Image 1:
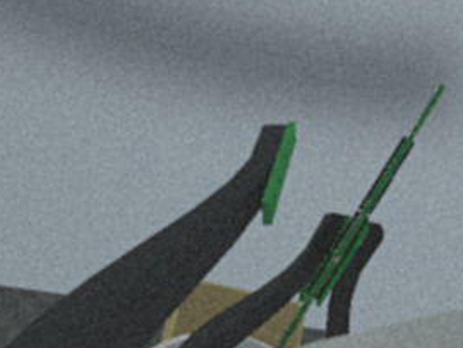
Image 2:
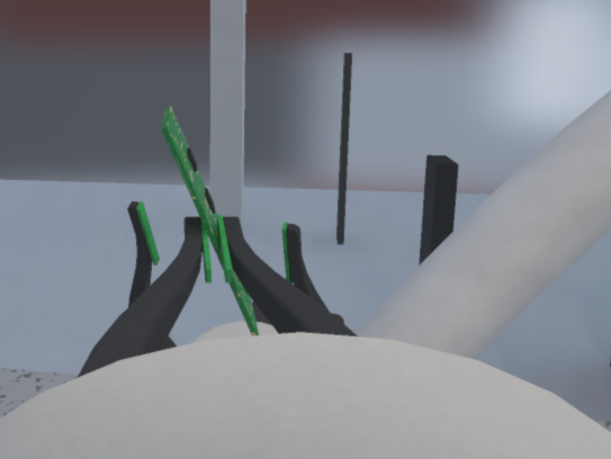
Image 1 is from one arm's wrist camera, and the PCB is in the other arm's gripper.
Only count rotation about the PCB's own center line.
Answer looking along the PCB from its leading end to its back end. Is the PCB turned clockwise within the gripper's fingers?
Yes
